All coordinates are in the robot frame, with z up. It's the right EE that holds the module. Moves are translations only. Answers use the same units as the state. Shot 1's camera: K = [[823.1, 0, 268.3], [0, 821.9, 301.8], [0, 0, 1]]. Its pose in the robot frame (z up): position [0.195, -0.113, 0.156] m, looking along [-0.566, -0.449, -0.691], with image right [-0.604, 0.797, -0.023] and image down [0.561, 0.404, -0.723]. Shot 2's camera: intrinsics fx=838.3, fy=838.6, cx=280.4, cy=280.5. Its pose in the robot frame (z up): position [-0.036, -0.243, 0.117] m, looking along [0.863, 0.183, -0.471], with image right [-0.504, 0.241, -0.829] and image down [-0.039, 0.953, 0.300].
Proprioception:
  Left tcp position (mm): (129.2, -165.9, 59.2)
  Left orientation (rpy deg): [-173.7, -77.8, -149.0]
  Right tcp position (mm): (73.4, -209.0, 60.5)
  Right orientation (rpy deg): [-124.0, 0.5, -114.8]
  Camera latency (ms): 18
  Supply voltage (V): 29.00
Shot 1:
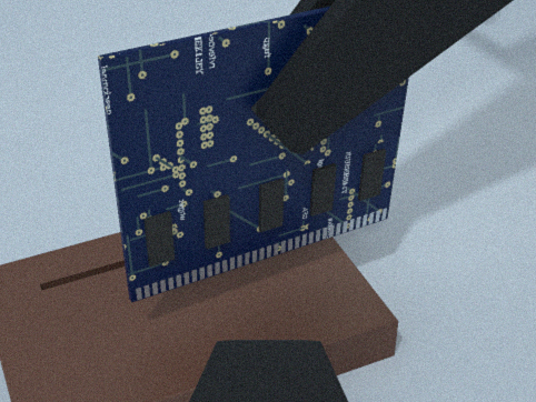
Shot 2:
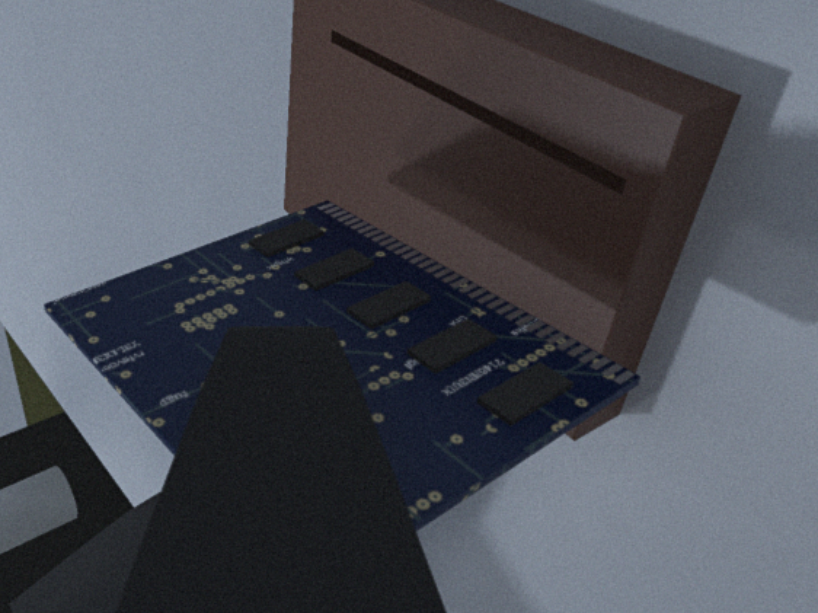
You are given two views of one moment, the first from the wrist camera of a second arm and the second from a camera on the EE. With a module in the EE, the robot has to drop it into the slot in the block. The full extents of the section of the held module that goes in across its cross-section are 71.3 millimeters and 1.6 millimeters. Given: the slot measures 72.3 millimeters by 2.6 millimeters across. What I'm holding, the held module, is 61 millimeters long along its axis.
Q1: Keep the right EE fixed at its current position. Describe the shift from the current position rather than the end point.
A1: (0.0, 0.0, 0.0)
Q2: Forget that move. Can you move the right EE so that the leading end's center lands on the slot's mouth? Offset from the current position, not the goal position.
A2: (3.0, -29.5, -10.0)
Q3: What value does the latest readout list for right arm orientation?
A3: [-124.0, 0.5, -114.8]
